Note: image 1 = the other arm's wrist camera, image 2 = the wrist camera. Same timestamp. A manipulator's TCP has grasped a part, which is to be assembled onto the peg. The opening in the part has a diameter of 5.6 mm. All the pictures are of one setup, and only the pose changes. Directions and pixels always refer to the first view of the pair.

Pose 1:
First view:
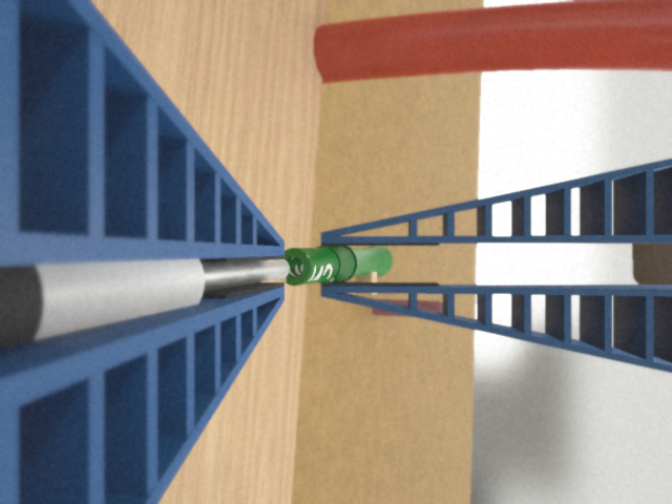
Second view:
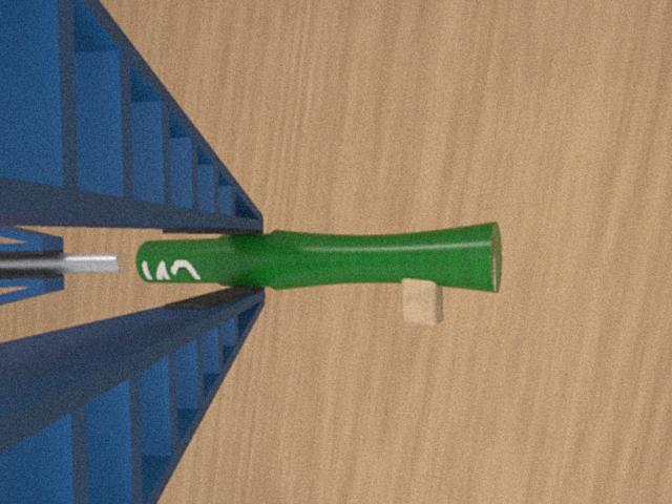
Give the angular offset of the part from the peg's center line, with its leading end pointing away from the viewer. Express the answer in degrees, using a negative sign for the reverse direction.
10

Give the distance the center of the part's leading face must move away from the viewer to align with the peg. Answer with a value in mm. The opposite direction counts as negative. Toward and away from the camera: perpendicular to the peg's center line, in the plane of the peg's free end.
1.4
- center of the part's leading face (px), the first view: (293, 266)

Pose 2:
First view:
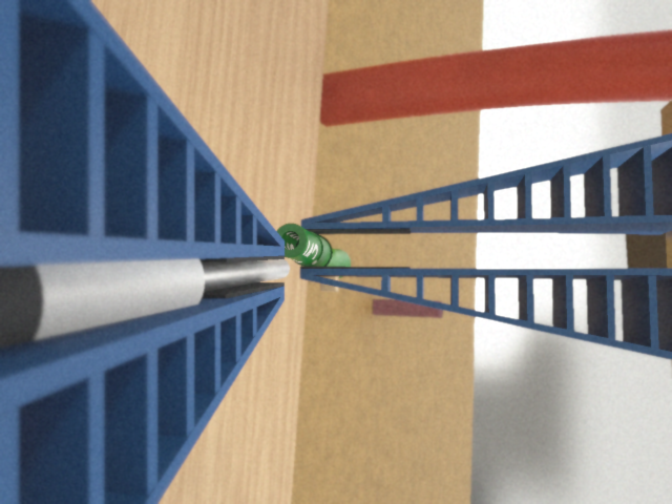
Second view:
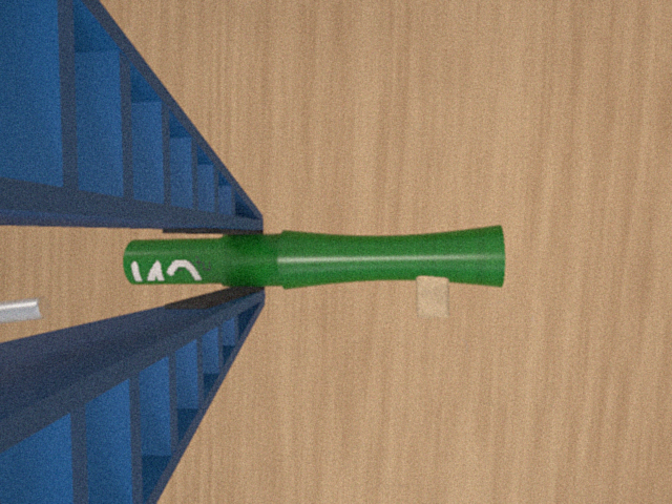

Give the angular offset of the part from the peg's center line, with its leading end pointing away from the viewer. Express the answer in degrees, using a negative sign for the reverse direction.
0

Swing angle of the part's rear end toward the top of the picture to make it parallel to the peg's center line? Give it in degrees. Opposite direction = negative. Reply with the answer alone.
6

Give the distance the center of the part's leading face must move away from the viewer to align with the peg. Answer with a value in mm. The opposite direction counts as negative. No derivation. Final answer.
-2.8
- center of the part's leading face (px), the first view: (290, 240)

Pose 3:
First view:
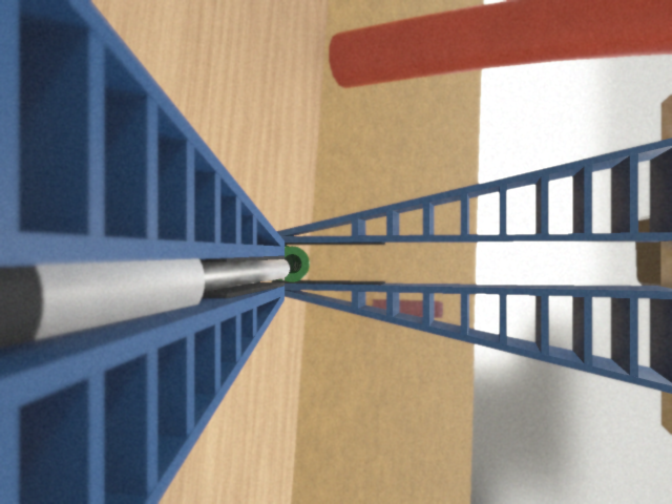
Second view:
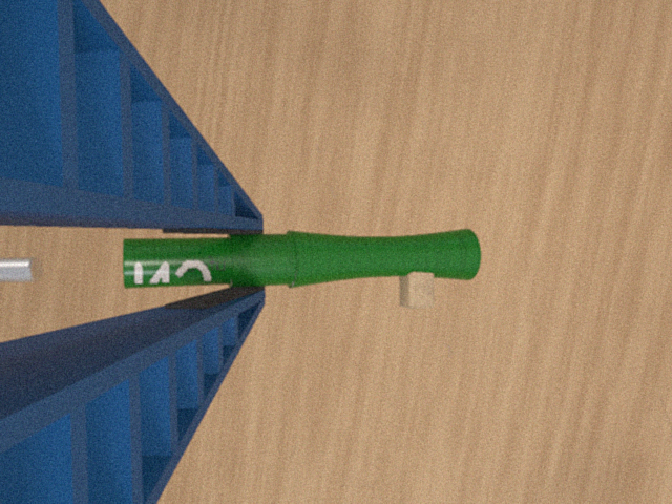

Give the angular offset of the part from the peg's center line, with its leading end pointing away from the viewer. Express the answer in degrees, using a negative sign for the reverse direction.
-22

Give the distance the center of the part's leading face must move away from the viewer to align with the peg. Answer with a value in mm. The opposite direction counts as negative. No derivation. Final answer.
-1.2
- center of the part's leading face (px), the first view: (292, 263)

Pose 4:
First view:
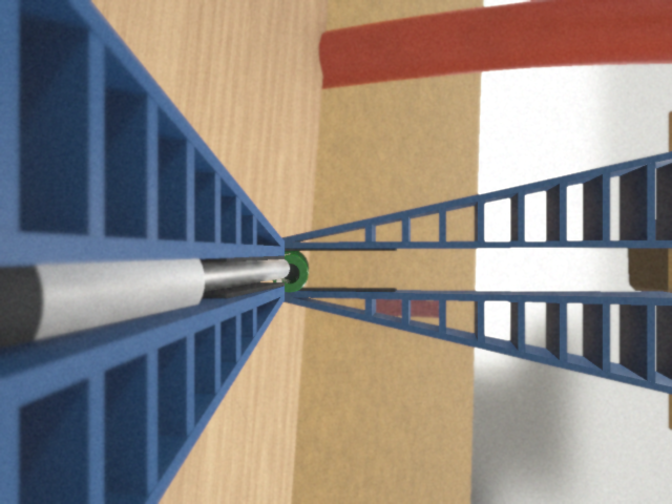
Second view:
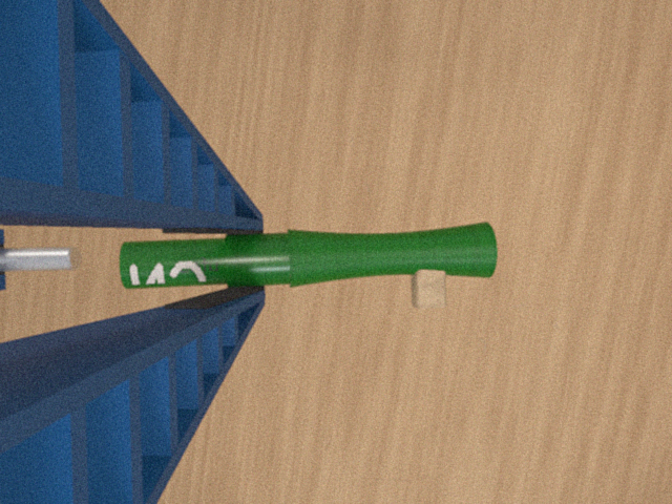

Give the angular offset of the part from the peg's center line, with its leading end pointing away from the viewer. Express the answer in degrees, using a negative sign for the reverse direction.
-14

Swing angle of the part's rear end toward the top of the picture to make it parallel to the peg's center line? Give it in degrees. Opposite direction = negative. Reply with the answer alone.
-3

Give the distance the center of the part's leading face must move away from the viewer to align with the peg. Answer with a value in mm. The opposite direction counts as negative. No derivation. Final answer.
-0.6
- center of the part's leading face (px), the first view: (289, 273)

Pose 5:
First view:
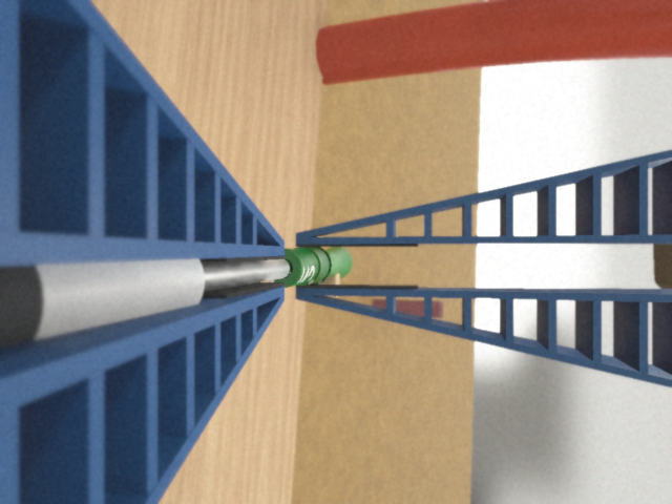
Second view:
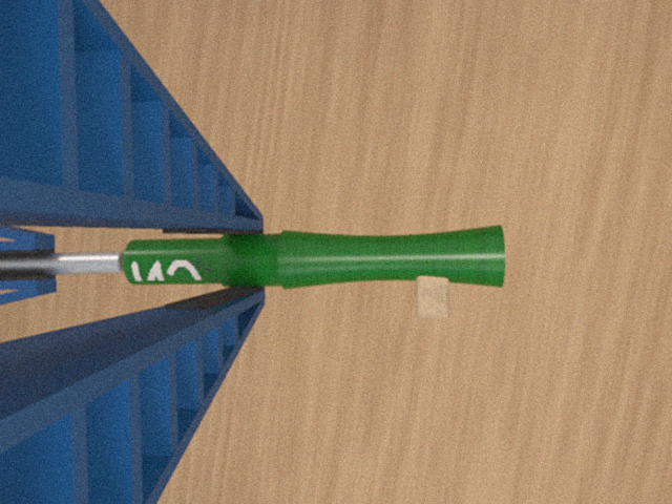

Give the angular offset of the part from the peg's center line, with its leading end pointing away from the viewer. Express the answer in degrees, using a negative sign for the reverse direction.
0

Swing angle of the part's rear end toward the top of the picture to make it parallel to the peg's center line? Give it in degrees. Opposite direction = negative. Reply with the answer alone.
0

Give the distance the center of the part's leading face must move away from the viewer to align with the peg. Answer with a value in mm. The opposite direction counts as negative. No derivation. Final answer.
0.0
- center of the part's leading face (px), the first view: (282, 268)

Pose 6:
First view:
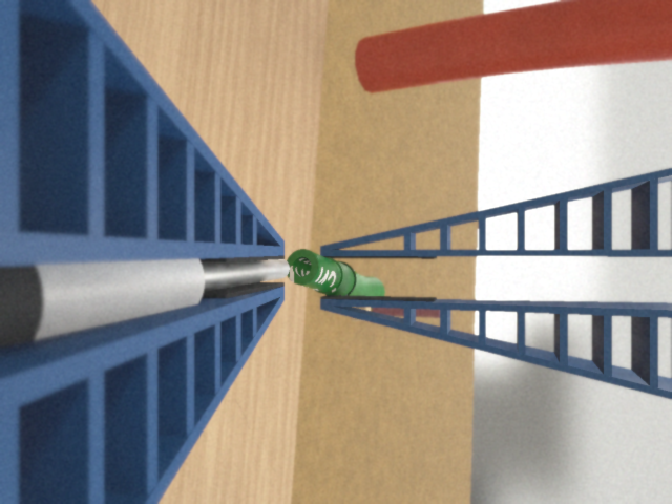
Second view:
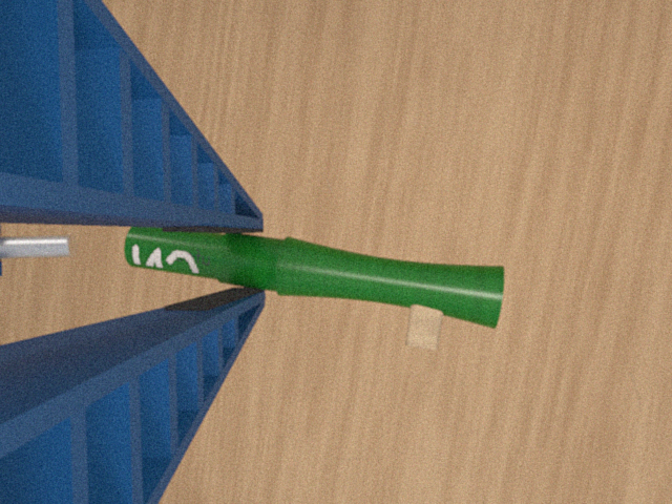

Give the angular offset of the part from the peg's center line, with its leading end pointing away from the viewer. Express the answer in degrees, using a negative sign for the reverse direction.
6

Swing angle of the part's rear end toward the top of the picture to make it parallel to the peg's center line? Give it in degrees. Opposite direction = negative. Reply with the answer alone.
10

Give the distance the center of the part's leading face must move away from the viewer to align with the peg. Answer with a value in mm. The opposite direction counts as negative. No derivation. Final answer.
2.1
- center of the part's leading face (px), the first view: (301, 266)
